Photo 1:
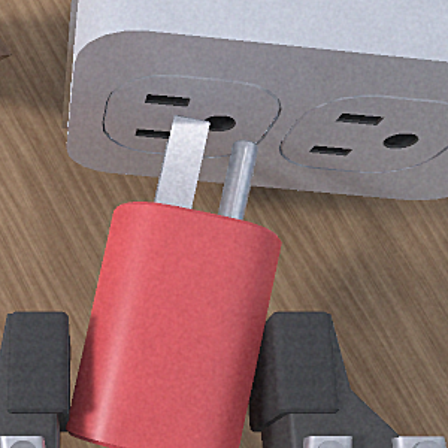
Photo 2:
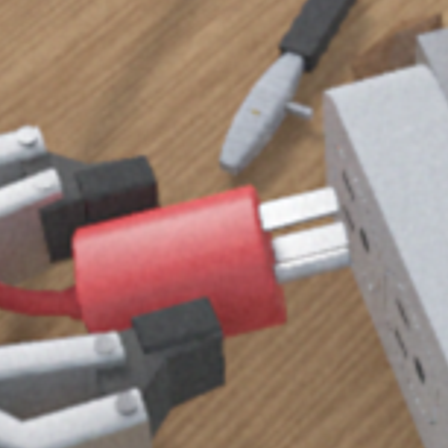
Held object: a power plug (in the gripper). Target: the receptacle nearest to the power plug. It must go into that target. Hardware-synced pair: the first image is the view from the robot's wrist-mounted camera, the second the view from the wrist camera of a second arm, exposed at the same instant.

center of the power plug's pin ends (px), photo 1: (214, 137)
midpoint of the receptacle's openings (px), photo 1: (188, 120)
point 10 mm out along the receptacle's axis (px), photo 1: (186, 170)
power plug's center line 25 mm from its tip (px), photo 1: (186, 268)
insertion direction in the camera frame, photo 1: [0.07, -0.98, 0.19]
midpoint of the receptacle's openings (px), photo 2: (356, 220)
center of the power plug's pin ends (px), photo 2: (346, 235)
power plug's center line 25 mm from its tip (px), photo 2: (237, 262)
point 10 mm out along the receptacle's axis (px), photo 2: (314, 232)
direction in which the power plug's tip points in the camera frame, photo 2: [0.97, -0.23, -0.06]
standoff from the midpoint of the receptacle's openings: 3.9 mm
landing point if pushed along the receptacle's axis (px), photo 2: (362, 230)
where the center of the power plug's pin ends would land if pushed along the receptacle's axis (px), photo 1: (215, 117)

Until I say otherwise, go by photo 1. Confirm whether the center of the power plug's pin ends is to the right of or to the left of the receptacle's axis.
right

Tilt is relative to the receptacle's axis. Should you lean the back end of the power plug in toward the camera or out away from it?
toward

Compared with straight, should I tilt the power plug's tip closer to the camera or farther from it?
Farther from the camera.

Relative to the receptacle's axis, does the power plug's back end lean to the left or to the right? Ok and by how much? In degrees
10° left

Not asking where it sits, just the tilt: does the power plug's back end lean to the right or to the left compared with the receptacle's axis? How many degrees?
10° left

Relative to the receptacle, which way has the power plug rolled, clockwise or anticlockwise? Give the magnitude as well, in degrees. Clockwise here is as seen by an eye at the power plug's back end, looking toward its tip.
4° anticlockwise

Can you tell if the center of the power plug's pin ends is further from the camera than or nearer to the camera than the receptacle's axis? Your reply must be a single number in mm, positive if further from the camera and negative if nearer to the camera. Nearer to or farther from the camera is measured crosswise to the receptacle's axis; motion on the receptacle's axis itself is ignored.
-1.0

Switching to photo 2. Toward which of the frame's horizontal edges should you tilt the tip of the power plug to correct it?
Toward the top edge

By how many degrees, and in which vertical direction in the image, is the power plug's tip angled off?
2° down
